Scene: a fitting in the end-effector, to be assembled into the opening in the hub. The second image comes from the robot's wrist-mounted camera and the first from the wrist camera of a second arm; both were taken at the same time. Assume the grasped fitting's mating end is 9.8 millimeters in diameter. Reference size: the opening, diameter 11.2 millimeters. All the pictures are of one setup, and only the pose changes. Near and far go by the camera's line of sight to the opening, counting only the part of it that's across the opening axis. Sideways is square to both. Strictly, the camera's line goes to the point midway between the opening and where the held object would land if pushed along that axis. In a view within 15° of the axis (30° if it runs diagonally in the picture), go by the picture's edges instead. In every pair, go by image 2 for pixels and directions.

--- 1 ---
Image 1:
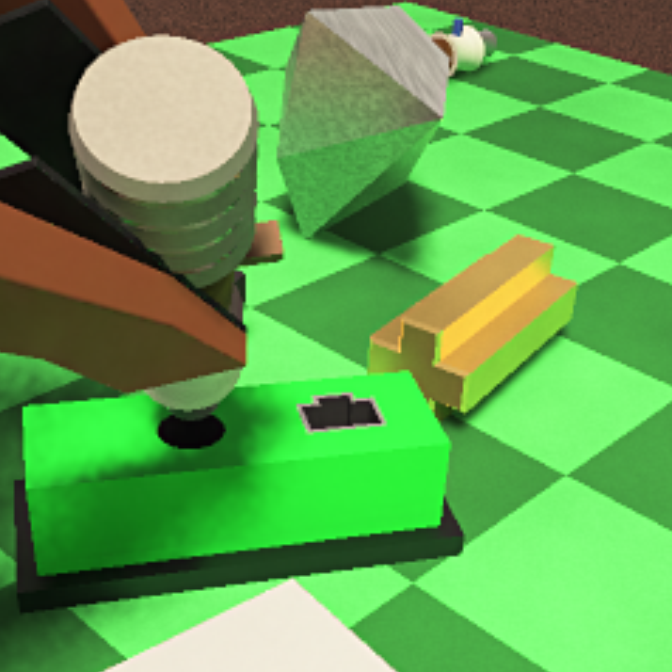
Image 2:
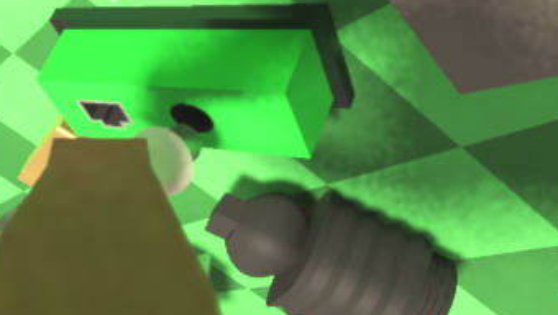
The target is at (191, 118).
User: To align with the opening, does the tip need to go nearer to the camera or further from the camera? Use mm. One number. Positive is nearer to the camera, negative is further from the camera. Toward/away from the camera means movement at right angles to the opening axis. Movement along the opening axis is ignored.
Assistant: 2
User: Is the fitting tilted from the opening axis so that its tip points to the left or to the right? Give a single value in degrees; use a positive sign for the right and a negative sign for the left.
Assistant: 14
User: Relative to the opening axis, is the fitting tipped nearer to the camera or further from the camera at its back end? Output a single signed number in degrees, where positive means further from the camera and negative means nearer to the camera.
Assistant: -32
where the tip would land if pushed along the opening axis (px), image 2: (192, 122)
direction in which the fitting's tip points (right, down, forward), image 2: [0.49, -0.41, 0.77]

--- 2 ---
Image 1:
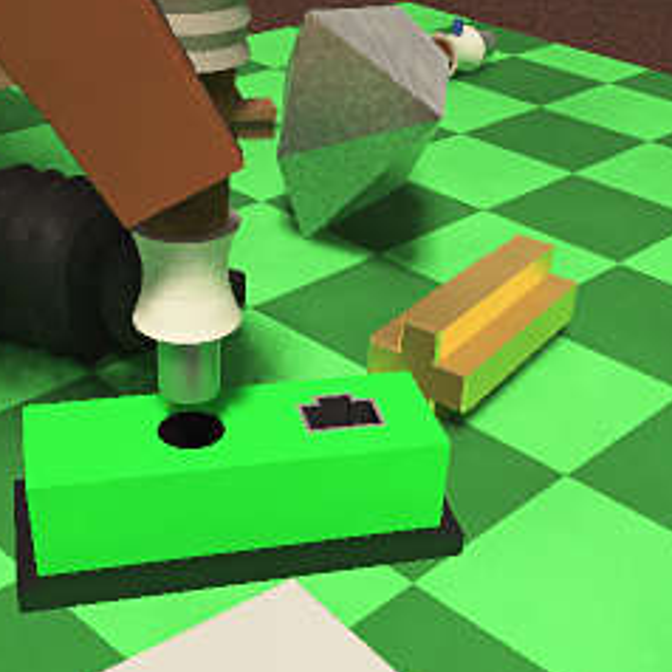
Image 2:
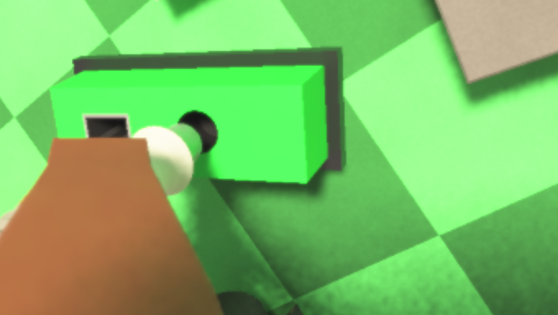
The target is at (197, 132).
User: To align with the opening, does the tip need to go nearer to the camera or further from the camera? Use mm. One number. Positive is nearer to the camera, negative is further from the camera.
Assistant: 0
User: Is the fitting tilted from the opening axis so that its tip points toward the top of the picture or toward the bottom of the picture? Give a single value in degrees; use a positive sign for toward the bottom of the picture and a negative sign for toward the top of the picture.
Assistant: 0
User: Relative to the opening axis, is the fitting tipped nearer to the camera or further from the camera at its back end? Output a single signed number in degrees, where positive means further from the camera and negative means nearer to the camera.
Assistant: 0
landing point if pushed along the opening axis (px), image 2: (197, 132)
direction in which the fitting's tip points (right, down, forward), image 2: [0.49, -0.41, 0.77]

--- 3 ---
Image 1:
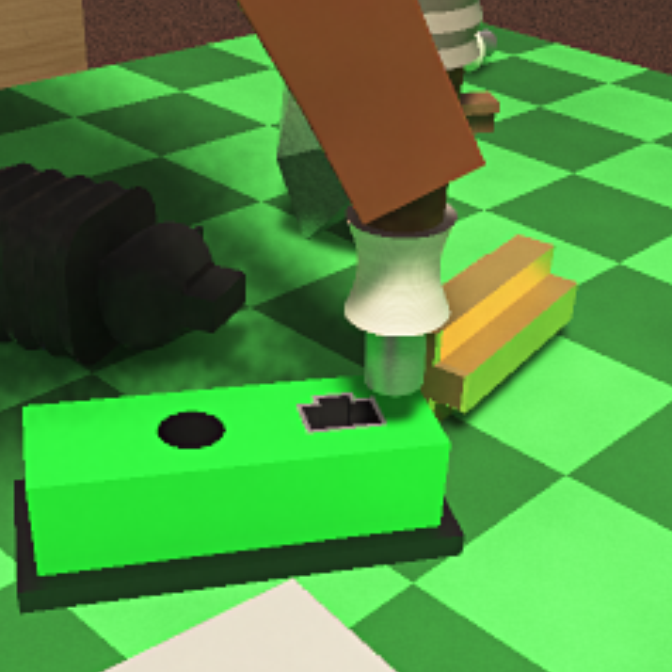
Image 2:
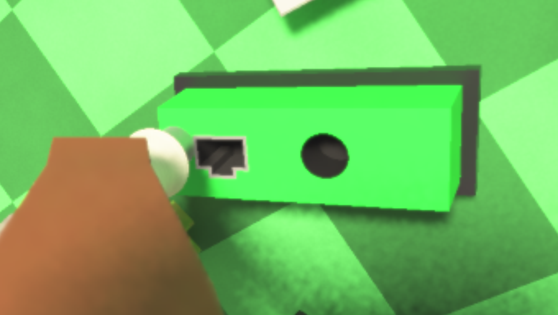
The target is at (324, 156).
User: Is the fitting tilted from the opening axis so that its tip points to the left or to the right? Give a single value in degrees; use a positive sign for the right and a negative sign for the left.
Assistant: -2
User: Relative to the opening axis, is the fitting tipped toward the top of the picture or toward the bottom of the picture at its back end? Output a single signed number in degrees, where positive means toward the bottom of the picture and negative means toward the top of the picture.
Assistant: -1
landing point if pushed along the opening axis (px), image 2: (191, 133)
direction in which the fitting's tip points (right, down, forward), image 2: [0.45, -0.40, 0.80]

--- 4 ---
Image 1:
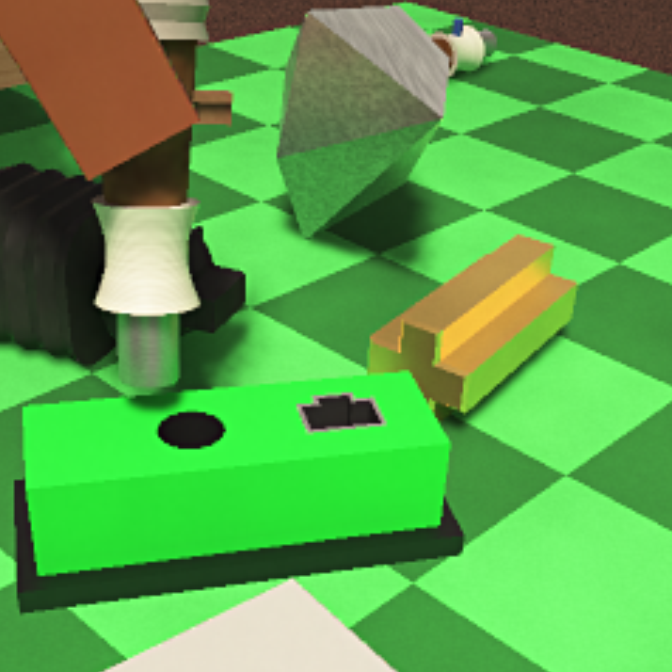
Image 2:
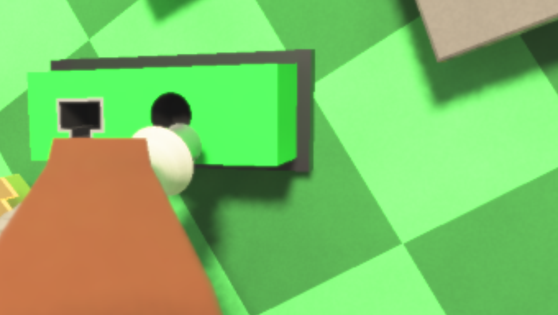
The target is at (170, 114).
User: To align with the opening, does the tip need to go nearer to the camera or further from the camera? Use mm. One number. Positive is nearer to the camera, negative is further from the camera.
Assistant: -5
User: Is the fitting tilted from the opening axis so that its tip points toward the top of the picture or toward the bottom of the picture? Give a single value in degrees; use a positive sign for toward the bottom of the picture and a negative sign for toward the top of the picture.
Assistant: -13
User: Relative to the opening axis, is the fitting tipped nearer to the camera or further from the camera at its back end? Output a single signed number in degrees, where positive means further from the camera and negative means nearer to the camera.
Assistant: 6
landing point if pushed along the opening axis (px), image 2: (193, 140)
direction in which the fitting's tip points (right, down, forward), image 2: [0.49, -0.41, 0.77]
